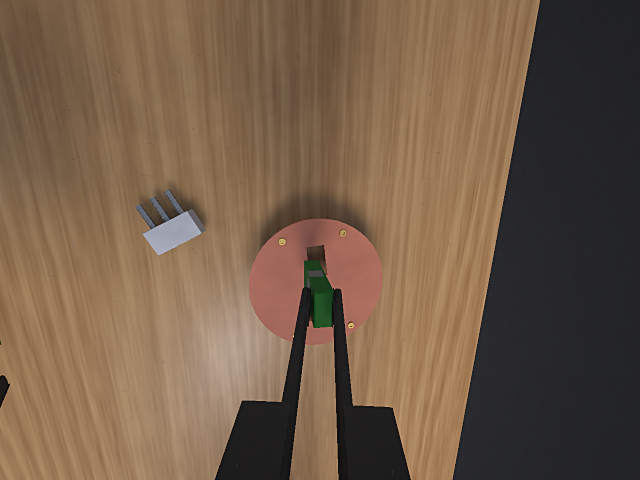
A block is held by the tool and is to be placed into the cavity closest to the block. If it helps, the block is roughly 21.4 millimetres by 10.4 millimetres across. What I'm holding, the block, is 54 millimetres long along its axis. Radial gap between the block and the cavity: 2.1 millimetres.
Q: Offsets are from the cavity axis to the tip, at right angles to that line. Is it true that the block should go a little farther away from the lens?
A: No
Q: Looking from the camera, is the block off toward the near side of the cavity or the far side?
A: Far side
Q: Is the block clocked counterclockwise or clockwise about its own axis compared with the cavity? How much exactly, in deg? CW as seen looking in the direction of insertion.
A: 7.8 degrees clockwise
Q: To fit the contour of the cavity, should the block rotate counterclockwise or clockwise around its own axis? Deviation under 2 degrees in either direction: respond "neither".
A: counterclockwise
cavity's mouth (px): [316, 261]
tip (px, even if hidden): [310, 273]
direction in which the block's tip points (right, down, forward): [-0.17, -0.24, 0.96]
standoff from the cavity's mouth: 16.4 mm
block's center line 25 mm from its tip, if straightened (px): [315, 288]
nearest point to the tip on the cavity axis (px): [320, 268]
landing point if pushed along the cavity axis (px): [308, 266]
